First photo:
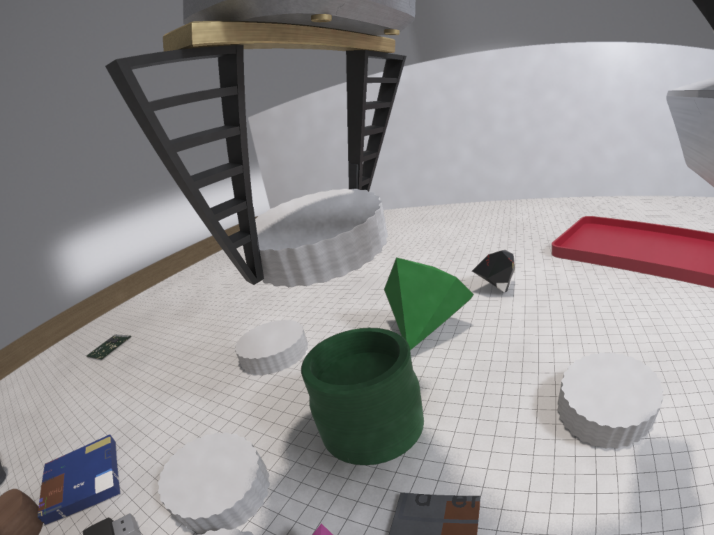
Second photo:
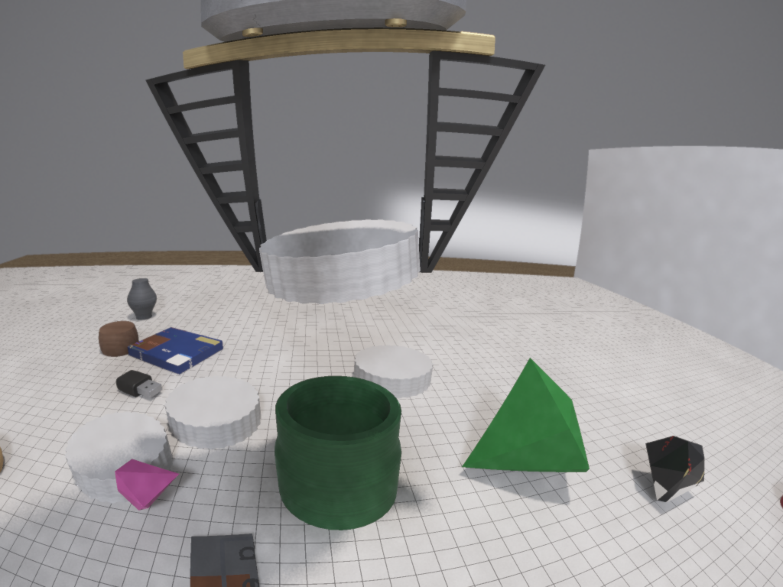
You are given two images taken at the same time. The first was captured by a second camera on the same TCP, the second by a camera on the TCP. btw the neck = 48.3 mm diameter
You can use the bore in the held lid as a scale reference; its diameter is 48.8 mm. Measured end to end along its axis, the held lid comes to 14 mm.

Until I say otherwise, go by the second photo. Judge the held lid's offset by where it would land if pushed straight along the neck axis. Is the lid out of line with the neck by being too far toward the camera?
No
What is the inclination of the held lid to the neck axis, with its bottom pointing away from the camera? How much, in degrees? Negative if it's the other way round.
5
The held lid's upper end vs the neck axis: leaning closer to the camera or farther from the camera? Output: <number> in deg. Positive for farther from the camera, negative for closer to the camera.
-5
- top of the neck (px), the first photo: (354, 355)
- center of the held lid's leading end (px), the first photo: (318, 247)
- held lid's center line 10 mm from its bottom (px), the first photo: (312, 223)
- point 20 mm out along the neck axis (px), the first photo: (344, 315)
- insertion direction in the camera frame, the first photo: [0.20, 0.92, 0.34]
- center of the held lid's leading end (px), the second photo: (342, 273)
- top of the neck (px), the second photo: (338, 403)
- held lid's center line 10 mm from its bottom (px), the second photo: (339, 245)
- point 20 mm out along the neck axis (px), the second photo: (339, 356)
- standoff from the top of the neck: 49.3 mm
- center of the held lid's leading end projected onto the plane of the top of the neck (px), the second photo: (338, 398)
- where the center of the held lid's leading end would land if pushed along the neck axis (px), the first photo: (346, 354)
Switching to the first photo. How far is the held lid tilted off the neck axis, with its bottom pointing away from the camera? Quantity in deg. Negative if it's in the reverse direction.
10
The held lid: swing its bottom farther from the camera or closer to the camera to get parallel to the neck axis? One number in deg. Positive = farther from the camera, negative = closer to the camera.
-10
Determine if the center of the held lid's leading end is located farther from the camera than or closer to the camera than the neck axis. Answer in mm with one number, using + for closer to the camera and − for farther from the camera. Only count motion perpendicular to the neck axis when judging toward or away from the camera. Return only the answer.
-2.8
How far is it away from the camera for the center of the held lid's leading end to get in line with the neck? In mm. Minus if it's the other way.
-2.8
